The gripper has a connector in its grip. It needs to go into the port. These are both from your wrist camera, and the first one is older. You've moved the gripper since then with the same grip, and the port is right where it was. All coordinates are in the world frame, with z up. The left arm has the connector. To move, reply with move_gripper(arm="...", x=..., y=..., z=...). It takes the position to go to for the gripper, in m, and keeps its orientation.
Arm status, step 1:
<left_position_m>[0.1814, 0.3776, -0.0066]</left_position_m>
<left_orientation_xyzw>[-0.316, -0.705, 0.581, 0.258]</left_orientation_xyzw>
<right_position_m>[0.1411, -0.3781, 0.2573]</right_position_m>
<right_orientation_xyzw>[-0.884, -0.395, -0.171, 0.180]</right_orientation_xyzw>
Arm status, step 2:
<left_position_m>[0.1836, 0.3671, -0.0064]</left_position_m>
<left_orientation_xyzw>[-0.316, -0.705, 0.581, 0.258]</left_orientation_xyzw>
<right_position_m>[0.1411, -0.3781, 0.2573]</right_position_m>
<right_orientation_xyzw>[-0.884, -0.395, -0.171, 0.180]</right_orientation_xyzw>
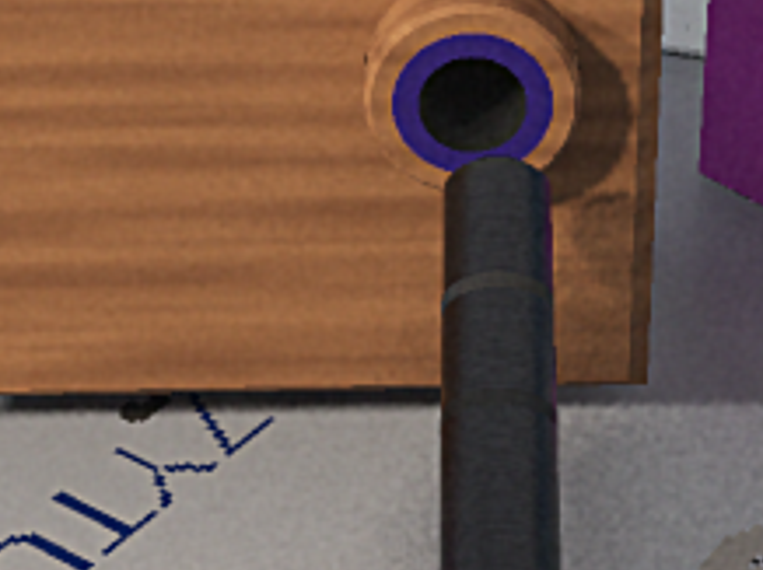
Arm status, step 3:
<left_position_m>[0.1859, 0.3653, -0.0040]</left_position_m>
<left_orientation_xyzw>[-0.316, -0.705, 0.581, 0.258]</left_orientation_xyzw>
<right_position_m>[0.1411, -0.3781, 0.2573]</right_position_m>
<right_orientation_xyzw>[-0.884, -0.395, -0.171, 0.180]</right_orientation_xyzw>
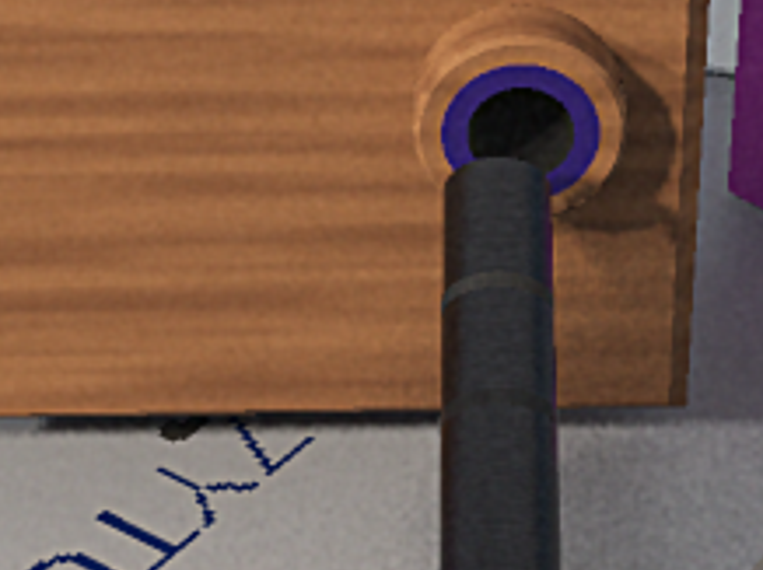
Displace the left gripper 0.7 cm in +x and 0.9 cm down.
move_gripper(arm="left", x=0.1929, y=0.3653, z=-0.0130)
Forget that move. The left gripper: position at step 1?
[0.1814, 0.3776, -0.0066]
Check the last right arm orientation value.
[-0.884, -0.395, -0.171, 0.180]
